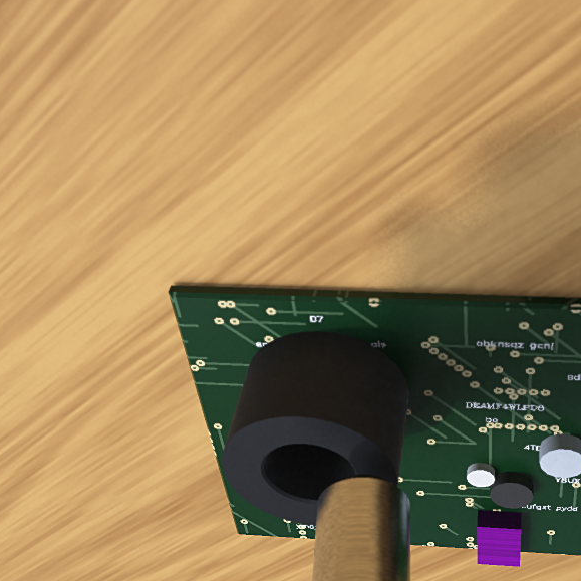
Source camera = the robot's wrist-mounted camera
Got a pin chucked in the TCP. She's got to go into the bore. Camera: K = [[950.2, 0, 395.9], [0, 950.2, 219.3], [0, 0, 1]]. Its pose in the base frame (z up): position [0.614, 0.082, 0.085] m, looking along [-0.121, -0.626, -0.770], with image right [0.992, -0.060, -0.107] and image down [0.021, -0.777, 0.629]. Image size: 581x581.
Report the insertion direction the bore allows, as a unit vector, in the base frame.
[0.00, 0.00, -1.00]
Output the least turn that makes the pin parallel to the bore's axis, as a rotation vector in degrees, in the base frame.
[0, -6, 0]
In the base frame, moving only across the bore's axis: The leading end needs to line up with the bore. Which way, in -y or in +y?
-y
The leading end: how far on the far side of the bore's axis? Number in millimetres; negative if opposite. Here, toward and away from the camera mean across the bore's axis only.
-3.9
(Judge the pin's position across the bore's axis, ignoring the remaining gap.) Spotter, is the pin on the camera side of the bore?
Yes
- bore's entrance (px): (309, 474)
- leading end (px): (364, 493)
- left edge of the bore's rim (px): (263, 466)
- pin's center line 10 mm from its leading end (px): (361, 571)
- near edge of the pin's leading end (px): (368, 474)
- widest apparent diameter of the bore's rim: 93 px
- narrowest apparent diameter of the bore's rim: 55 px
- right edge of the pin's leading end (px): (395, 495)
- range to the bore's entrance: 12.1 cm
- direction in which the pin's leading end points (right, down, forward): [0.00, -0.63, 0.77]
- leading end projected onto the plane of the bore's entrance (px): (368, 465)
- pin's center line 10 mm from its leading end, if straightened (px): (352, 571)
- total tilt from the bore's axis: 6°
